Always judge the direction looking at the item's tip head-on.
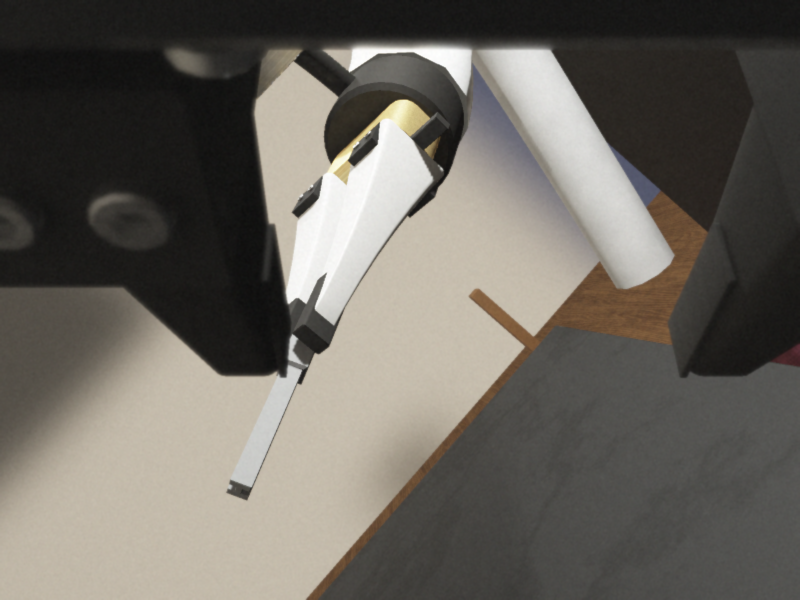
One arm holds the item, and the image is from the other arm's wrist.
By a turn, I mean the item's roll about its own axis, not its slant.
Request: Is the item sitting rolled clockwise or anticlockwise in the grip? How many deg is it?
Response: 25° anticlockwise
